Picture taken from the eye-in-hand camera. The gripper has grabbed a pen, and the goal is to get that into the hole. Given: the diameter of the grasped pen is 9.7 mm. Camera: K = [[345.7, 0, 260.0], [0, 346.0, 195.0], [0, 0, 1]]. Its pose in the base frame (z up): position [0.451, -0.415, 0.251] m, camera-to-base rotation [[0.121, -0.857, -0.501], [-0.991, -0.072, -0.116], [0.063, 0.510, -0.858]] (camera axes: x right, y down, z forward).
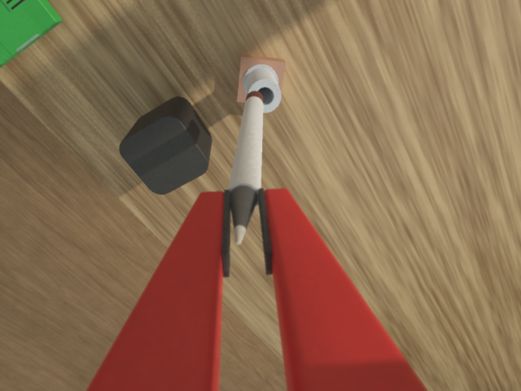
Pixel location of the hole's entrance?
(264, 96)
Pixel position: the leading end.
(254, 99)
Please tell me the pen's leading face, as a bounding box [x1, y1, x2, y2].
[247, 92, 261, 106]
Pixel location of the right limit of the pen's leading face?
(261, 99)
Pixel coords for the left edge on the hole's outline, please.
(255, 96)
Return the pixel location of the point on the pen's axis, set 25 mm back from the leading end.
(253, 112)
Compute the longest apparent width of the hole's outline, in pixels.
18
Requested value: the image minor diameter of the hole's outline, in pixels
17
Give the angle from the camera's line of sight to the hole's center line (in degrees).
15.4
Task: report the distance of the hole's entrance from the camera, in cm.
21.0 cm
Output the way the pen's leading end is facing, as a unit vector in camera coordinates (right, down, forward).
[0.02, -0.51, 0.86]
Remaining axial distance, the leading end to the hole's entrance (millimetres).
11.7 mm
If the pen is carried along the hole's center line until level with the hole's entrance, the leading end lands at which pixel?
(253, 93)
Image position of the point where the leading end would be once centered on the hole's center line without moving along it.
(266, 102)
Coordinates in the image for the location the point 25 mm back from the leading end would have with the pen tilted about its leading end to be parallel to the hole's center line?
(257, 113)
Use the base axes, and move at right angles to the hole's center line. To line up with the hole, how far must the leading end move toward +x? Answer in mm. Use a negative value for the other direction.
-0.9
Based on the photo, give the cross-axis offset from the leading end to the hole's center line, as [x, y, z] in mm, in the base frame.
[-0.9, -6.5, 0.0]
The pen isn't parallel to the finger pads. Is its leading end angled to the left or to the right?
Right
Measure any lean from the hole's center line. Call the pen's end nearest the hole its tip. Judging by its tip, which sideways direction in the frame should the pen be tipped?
Left
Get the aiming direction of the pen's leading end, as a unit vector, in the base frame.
[0.00, -0.08, -1.00]
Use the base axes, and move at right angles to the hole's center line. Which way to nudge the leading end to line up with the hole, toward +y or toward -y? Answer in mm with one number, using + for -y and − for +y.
6.5
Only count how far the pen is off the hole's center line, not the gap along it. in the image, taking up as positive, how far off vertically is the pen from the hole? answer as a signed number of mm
+1.7 mm
